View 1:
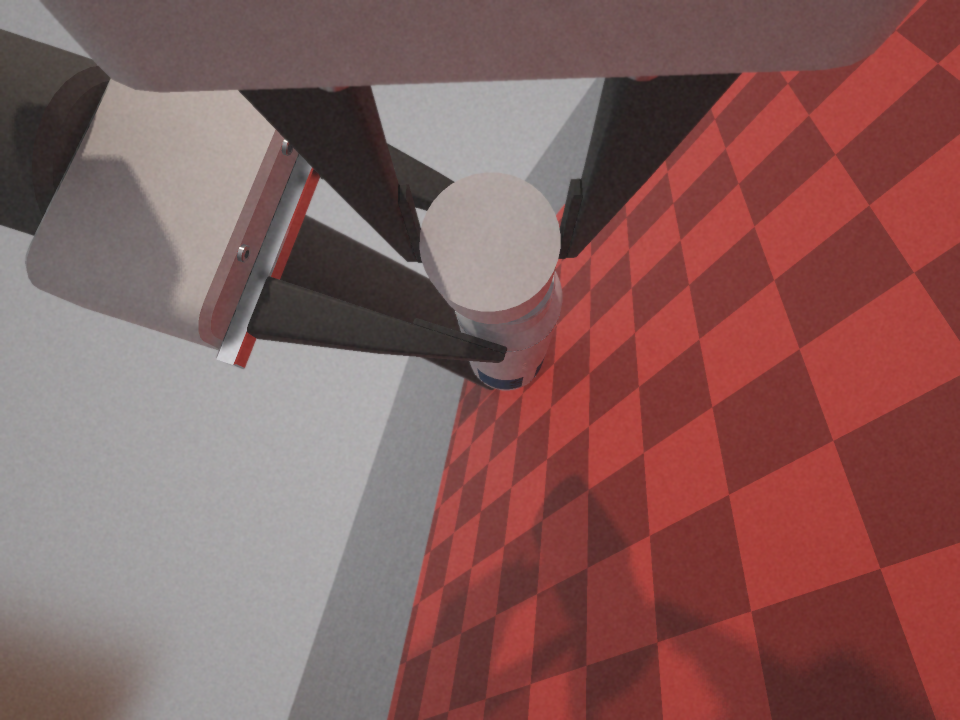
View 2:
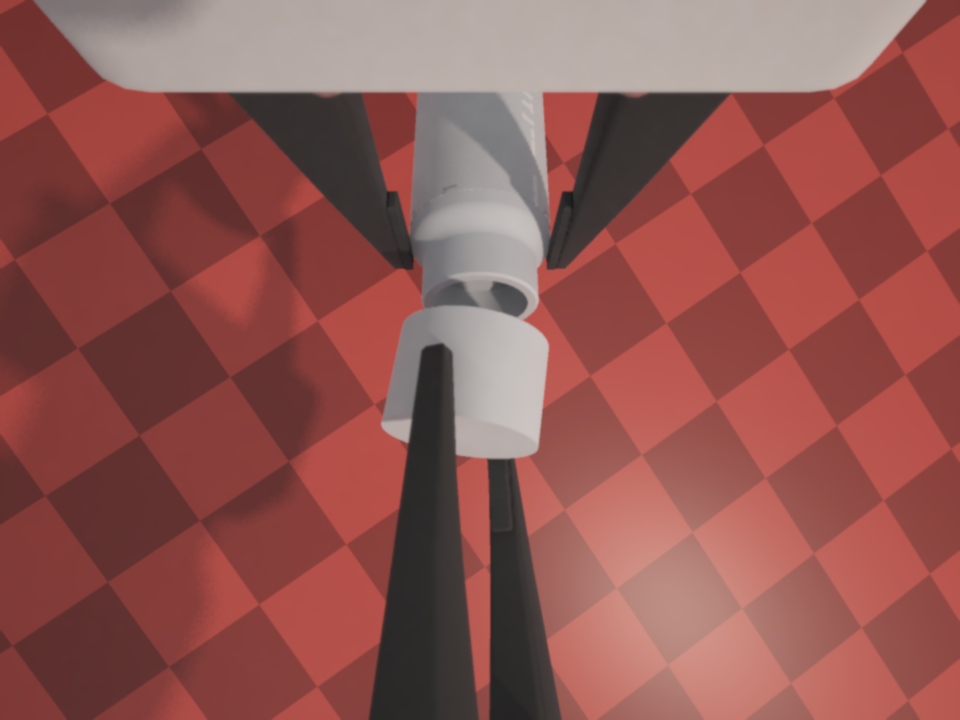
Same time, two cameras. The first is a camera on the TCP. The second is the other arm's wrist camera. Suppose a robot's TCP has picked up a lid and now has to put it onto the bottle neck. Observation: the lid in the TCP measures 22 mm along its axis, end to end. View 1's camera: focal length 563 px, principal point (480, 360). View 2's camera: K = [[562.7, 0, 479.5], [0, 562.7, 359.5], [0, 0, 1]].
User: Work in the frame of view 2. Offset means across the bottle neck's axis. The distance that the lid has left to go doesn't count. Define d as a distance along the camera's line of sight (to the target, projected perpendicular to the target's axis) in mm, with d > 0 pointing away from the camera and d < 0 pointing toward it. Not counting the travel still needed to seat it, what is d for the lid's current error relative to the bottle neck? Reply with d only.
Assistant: -3.8
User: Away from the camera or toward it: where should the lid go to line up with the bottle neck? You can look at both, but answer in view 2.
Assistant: Away from it
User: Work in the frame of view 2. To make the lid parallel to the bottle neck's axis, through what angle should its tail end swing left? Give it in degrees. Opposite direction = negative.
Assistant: -8
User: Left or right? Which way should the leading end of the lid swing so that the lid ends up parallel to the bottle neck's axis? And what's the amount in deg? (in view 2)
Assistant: Left, 8 deg
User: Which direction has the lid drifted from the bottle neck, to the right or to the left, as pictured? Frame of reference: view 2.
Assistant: It has drifted to the left.
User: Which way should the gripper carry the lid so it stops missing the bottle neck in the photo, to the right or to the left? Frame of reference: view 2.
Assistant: It should carry it to the right.
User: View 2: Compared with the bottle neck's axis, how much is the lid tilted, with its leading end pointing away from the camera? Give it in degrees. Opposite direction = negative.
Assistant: -1
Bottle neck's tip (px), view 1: (508, 278)
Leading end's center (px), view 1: (493, 264)
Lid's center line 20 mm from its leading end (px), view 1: (489, 244)
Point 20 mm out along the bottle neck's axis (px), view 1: (508, 251)
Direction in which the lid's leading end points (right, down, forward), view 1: [0.07, 0.06, 1.00]
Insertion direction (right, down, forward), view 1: [0.04, 0.20, 0.98]
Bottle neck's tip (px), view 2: (479, 304)
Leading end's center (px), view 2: (475, 340)
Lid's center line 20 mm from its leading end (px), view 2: (461, 427)
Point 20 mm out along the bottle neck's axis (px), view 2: (479, 384)
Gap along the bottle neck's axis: 10.9 mm
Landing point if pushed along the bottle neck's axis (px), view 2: (475, 296)
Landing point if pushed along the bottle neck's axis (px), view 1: (494, 278)
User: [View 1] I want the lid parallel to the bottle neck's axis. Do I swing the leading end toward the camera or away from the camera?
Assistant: Toward
